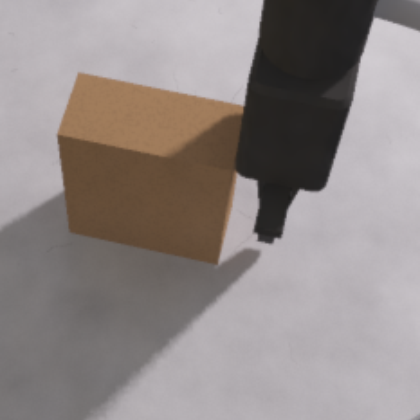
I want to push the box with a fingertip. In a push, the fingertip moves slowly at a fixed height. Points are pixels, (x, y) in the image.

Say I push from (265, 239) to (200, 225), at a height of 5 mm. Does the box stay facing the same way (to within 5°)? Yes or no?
Yes
